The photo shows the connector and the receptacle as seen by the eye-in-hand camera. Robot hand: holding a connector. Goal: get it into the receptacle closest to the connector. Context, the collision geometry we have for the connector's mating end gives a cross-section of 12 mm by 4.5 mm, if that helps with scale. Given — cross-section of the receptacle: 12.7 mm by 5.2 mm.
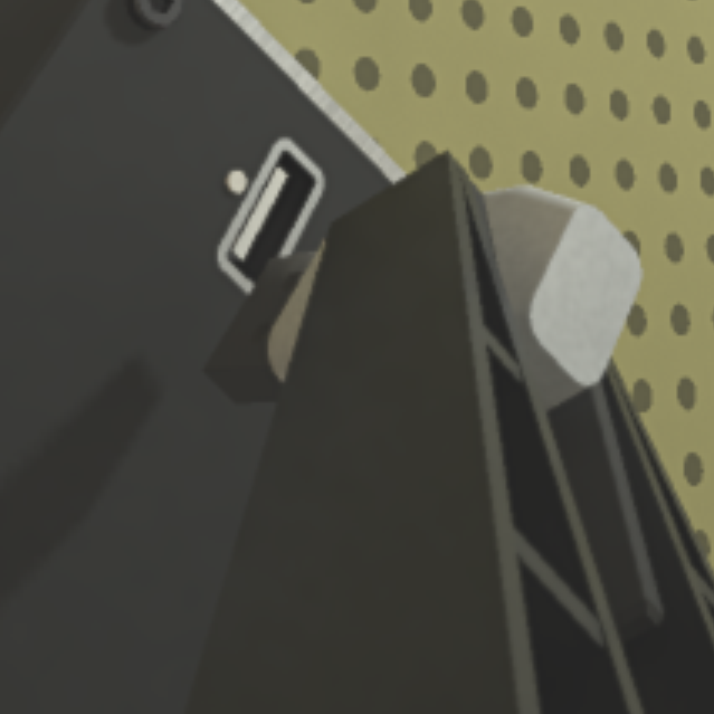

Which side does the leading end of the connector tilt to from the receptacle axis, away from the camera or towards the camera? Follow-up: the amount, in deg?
away, 3°
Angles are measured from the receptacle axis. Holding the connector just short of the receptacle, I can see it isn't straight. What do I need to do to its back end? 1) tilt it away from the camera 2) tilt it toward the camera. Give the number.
1
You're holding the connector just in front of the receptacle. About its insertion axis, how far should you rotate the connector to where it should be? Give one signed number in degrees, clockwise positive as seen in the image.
-4°
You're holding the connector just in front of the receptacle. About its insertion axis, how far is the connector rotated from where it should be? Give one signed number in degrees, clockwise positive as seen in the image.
+4°
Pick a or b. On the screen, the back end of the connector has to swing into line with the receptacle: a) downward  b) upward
a
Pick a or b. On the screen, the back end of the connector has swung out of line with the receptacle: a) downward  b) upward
b
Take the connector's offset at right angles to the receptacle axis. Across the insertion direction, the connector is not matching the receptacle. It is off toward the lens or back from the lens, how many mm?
Toward the lens, 8 mm.
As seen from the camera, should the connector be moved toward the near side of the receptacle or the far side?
far
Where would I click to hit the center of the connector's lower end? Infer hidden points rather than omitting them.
(253, 329)
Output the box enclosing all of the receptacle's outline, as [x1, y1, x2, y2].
[223, 146, 317, 291]
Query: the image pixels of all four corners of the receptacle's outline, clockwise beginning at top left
(283, 146), (317, 180), (260, 291), (223, 257)
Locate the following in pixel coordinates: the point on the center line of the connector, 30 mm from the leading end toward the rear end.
(495, 302)
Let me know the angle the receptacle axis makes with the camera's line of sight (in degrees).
40°
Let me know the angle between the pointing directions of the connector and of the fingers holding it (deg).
54°
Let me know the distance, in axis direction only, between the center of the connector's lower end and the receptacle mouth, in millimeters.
7 mm
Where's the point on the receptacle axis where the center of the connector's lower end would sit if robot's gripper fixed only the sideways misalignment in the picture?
(318, 213)
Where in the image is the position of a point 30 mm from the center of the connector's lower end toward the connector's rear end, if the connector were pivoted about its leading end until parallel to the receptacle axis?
(515, 323)
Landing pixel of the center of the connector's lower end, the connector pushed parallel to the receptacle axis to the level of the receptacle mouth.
(207, 330)
